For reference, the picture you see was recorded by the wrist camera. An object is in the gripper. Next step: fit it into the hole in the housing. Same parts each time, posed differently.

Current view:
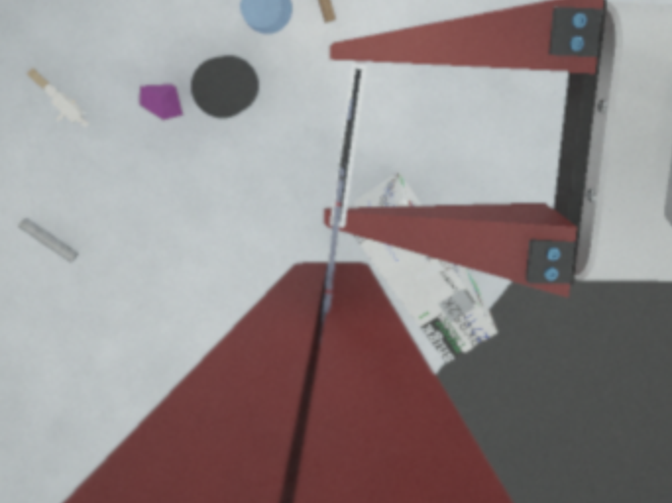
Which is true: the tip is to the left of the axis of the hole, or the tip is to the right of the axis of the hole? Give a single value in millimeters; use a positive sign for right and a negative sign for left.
-1.4

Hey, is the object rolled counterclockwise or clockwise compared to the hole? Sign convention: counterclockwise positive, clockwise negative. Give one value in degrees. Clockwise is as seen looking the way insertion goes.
2

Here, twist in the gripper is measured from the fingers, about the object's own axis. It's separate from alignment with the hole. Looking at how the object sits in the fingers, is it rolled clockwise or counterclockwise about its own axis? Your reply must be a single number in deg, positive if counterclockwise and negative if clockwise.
-7

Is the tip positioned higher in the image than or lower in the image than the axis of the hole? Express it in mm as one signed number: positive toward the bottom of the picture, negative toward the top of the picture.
6.9

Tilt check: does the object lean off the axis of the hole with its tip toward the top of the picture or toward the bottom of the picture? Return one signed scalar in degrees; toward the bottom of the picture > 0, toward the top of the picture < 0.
0

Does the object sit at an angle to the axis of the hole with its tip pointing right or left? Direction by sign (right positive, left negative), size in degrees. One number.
0
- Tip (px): [341, 185]
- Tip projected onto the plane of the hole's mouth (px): [344, 166]
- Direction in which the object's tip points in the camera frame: [0.00, -0.17, 0.99]

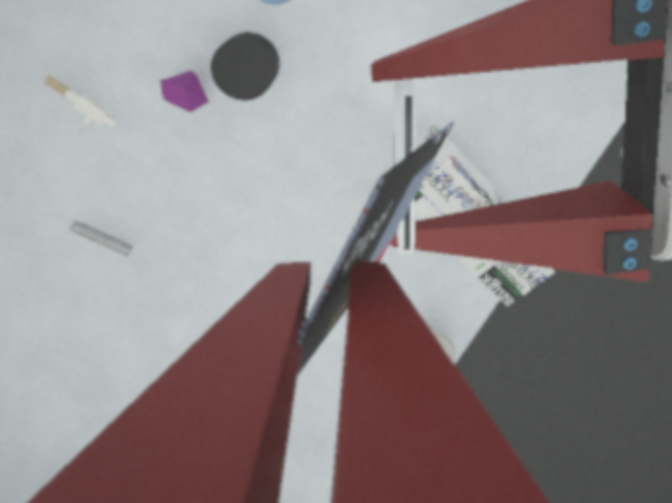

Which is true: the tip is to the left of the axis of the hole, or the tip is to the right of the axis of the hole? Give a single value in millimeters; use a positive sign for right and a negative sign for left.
-0.1

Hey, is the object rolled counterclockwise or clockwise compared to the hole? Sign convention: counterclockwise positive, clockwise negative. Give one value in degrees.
-26

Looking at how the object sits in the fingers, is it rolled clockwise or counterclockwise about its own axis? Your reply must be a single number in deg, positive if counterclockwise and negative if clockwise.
-27

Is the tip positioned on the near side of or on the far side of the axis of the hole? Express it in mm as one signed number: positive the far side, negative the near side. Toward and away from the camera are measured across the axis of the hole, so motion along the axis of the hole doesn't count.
0.6

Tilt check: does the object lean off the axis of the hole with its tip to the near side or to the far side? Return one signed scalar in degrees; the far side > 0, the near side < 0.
15

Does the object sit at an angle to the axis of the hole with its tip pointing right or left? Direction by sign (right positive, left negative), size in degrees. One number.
14
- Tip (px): [412, 198]
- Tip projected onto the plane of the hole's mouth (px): [407, 178]
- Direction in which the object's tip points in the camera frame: [0.28, -0.11, 0.95]

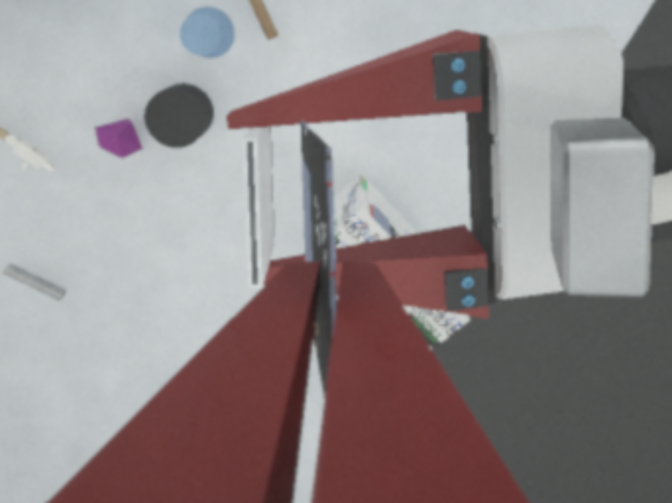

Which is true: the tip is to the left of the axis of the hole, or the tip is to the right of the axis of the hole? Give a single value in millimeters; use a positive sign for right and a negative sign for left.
15.7

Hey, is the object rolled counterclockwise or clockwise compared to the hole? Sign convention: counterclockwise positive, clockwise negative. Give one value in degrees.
1

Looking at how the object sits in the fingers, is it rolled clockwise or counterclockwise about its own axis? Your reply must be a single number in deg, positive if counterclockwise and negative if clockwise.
1

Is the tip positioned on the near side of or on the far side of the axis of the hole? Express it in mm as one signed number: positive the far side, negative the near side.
-20.5

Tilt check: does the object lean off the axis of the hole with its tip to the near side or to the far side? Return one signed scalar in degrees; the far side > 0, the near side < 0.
12

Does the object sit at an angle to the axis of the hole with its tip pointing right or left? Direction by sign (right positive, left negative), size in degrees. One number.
-4
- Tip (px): [304, 208]
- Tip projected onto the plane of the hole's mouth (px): [310, 177]
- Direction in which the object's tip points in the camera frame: [-0.16, -0.06, 0.99]
